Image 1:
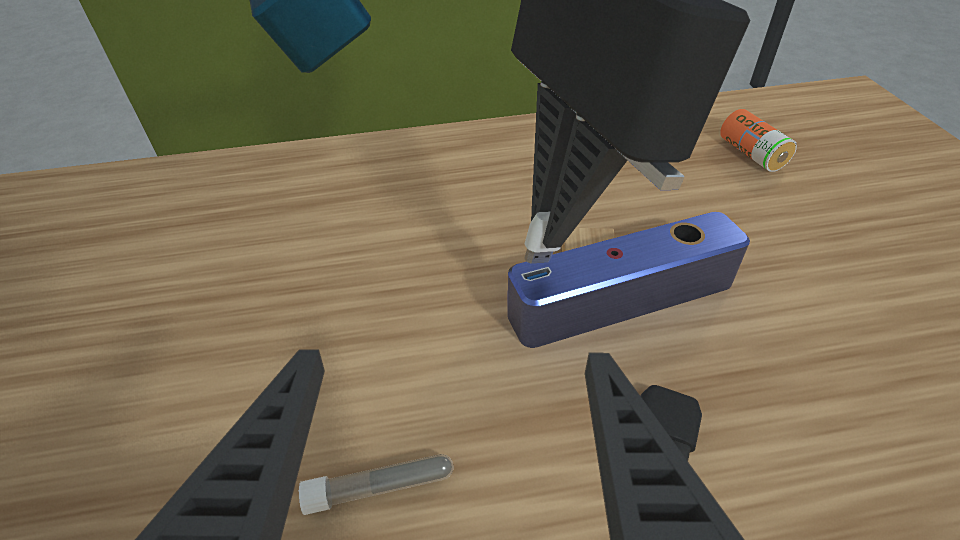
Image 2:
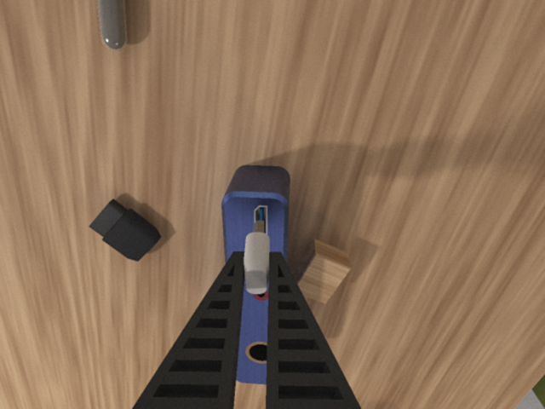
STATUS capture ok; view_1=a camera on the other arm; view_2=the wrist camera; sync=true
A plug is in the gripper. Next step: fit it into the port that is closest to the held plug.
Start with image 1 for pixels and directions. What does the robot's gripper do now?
Tilt the plug's rear end 10.7° to the left and 9.1° nearer to the camera, pivoting on its tip. Then push it straight in.

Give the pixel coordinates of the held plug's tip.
[538, 260]

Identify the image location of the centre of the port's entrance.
[537, 274]

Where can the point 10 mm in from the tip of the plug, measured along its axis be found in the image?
[542, 244]

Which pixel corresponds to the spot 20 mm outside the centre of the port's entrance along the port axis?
[539, 246]

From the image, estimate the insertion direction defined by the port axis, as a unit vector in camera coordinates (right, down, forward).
[0.03, 0.71, 0.70]

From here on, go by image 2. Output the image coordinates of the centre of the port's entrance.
[260, 220]

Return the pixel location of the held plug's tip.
[259, 231]

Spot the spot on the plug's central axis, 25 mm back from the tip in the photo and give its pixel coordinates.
[256, 277]

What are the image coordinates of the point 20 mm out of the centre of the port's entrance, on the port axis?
[256, 244]

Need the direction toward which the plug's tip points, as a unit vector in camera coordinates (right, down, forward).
[0.01, -0.65, 0.76]

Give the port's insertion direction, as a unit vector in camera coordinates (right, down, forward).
[0.07, -0.46, 0.89]

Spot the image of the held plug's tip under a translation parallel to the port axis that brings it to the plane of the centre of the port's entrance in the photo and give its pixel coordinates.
[261, 220]

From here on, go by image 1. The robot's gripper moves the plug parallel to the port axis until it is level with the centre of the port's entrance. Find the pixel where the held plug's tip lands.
[537, 274]
